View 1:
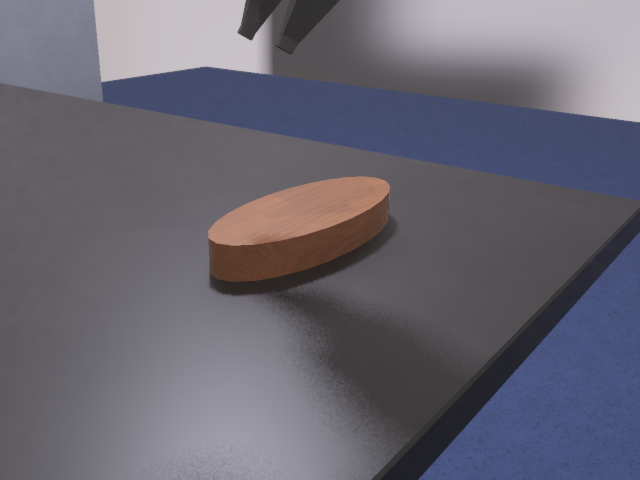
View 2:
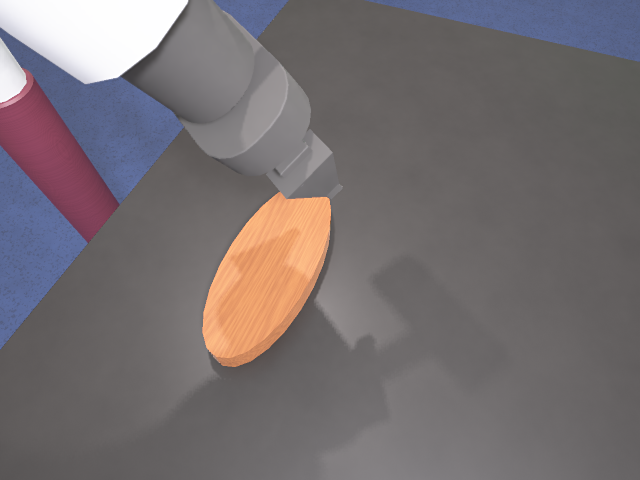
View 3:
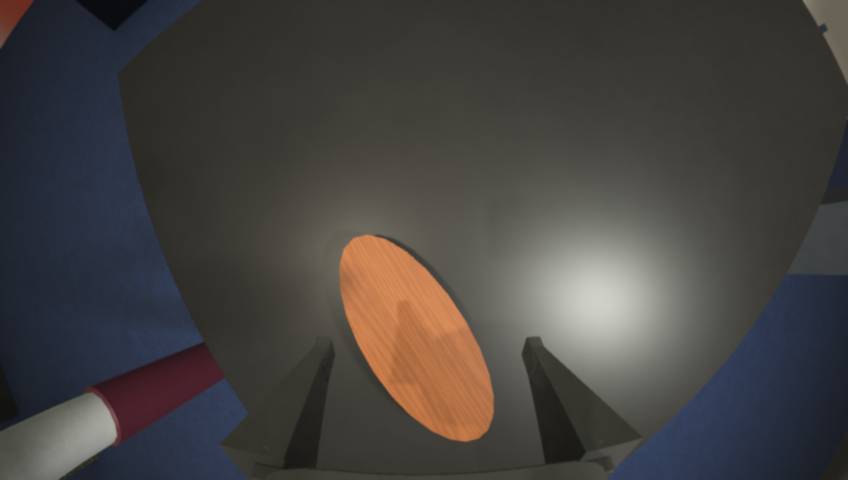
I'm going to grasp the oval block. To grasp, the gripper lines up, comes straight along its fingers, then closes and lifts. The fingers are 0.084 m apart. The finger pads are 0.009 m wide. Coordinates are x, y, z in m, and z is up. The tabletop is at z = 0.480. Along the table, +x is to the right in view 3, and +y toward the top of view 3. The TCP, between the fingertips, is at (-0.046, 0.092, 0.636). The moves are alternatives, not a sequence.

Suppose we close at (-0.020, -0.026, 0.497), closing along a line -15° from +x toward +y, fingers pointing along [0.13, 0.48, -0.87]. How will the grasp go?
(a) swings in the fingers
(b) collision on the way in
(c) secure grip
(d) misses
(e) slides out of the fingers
e

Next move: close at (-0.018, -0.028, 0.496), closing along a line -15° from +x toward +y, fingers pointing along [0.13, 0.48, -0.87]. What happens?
It slips out as the fingers close.
